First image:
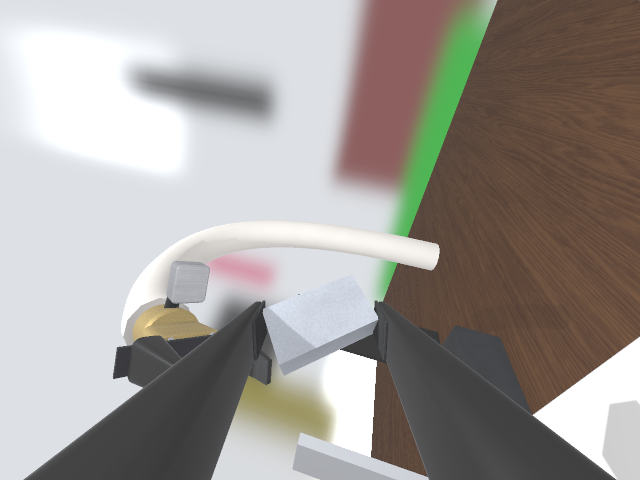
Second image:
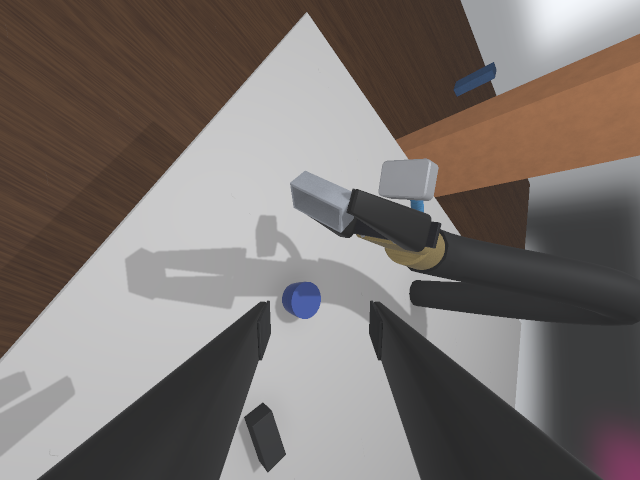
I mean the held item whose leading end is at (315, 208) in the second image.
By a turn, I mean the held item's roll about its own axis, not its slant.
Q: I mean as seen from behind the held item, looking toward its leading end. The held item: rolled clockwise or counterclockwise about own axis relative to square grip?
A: counterclockwise
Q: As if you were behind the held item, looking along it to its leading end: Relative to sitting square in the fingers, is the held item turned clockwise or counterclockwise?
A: counterclockwise
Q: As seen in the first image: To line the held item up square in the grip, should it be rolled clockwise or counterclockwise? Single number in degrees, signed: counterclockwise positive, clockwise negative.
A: -24
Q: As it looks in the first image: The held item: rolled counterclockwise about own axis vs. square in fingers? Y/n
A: yes
